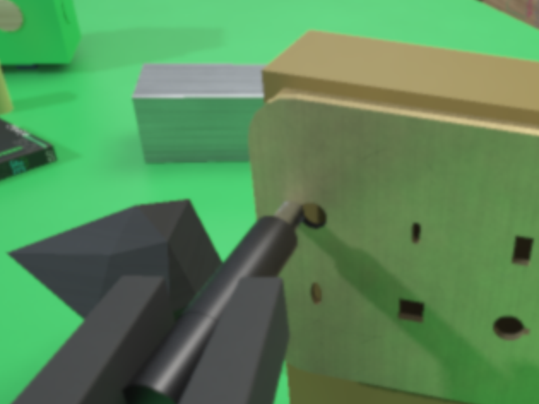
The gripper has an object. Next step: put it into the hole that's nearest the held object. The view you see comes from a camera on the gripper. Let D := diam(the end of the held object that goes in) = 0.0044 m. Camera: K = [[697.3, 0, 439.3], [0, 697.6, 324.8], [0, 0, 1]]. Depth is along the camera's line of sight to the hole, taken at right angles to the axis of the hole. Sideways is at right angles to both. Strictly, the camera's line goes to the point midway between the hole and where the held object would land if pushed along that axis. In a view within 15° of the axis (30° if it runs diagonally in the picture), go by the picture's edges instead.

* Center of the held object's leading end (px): [293, 211]
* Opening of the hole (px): [312, 216]
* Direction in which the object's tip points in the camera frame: [0.19, -0.61, 0.77]
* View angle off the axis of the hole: 36°
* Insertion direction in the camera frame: [0.19, -0.61, 0.77]

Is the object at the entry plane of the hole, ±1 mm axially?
Yes
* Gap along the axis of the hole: 0.1 mm
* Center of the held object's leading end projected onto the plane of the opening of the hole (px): [293, 211]
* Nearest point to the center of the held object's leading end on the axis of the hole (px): [312, 216]
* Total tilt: 0°
